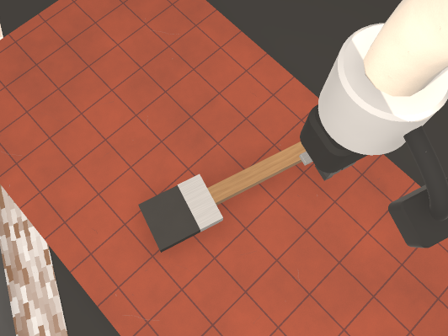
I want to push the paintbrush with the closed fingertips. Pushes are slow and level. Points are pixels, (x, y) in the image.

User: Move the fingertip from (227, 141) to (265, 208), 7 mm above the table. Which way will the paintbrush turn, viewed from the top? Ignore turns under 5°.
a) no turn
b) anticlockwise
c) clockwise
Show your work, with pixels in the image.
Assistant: In the image, it goes mostly down.
The center of mass is at (214, 195).
The push's line passes right of the center of mass.
Pushing down, right of the center of mass, turns it clockwise.
Answer: c
